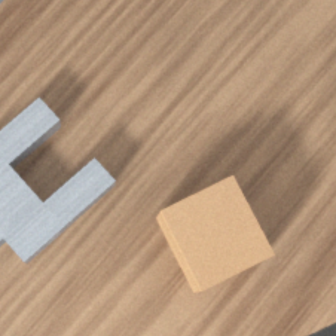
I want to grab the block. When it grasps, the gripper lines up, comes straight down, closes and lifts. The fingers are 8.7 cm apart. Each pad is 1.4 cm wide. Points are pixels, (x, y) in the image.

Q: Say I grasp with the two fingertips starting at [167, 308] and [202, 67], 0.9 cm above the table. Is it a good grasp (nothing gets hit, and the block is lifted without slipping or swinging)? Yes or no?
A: No
